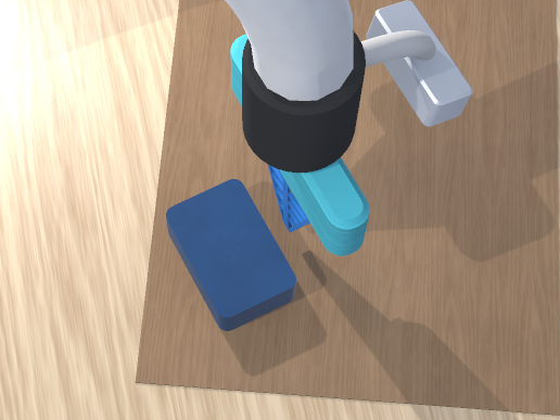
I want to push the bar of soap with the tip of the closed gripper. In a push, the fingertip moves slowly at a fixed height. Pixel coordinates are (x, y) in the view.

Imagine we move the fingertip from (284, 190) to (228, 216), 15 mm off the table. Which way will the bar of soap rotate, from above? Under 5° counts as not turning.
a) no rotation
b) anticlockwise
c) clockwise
b
